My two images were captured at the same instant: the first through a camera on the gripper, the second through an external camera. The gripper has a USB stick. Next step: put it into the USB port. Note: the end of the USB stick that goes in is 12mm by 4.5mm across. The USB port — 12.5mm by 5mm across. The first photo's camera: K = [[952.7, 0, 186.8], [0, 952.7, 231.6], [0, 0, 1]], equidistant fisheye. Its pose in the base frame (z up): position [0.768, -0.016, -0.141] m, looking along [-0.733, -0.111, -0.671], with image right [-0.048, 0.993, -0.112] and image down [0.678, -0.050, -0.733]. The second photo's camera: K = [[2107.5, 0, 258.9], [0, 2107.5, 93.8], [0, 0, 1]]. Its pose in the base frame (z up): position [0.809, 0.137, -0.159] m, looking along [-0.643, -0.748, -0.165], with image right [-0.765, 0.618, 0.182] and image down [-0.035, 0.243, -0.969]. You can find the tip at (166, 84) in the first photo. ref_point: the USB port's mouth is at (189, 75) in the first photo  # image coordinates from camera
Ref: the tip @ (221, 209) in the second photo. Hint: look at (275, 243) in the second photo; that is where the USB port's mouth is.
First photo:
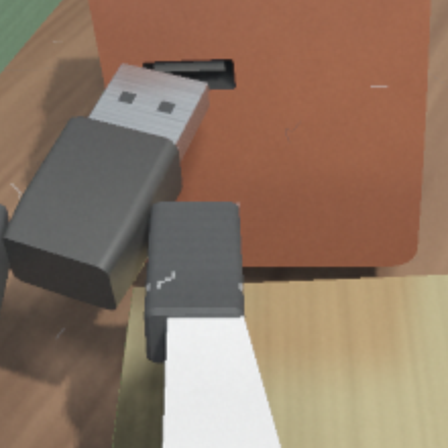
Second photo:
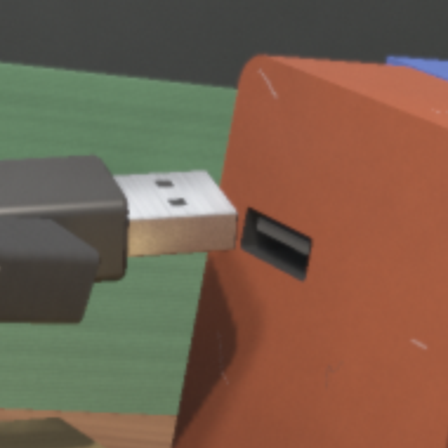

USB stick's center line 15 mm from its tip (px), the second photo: (84, 218)
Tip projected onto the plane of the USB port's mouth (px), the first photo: (172, 56)
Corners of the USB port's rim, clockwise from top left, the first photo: (141, 62), (233, 58), (236, 89), (146, 92)
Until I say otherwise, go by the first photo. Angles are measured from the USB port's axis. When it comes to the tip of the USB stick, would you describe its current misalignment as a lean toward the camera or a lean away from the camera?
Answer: Toward
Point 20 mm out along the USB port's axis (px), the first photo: (170, 168)
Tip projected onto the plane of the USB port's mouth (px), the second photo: (270, 210)
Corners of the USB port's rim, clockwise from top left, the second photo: (247, 205), (313, 238), (304, 283), (239, 248)
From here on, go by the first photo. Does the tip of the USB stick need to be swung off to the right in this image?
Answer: No.
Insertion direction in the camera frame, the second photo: [0.80, 0.05, 0.59]
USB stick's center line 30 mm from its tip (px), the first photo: (62, 267)
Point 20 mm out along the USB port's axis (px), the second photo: (120, 242)
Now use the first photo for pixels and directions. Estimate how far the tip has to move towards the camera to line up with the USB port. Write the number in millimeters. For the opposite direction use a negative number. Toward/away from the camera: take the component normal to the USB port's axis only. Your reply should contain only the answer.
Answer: -2.5
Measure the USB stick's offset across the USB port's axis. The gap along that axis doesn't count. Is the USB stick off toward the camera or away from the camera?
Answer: toward the camera
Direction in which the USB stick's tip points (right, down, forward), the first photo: [0.37, -0.77, 0.53]
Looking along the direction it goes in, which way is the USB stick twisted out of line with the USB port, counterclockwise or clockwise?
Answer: It's twisted 5° clockwise out of line.
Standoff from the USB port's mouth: 6.6 mm
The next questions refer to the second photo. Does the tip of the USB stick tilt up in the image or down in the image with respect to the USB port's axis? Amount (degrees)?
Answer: Up, 4°
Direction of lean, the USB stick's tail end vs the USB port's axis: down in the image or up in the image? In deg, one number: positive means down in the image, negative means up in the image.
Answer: 4
